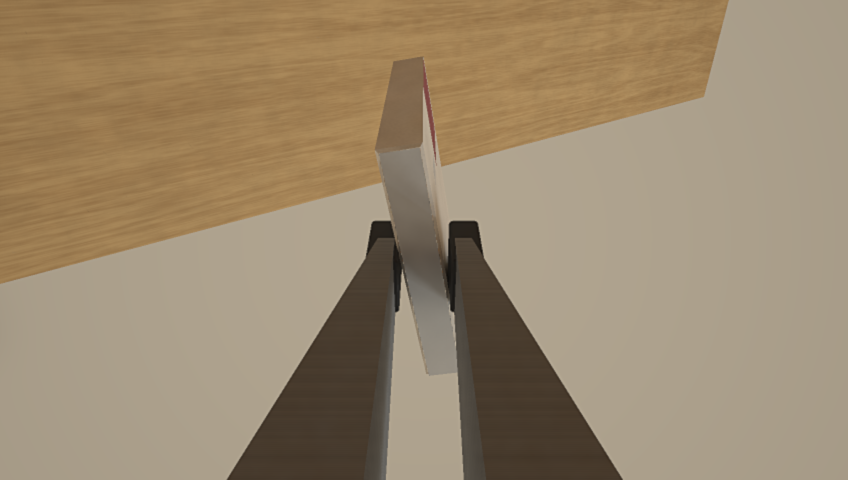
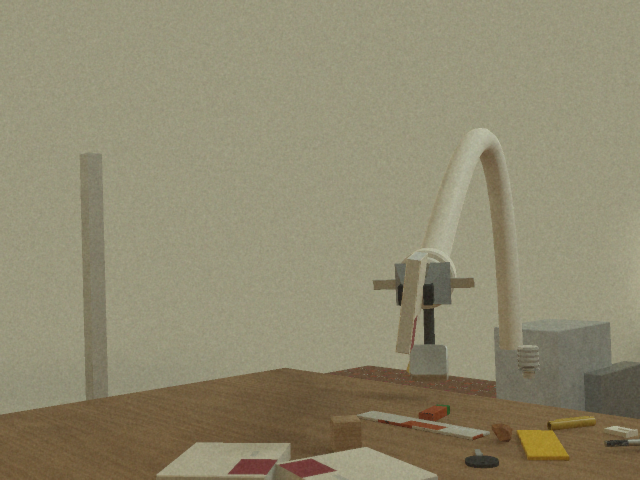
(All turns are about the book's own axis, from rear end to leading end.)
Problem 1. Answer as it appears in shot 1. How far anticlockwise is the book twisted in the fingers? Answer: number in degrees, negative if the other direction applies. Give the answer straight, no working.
+9
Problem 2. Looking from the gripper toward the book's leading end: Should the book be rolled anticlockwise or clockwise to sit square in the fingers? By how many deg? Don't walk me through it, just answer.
Clockwise, 9°
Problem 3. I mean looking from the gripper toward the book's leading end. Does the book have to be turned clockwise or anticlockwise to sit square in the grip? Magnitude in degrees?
Clockwise, 9°
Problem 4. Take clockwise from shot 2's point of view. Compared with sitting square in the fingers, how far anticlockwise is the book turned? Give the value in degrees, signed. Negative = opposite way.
-9
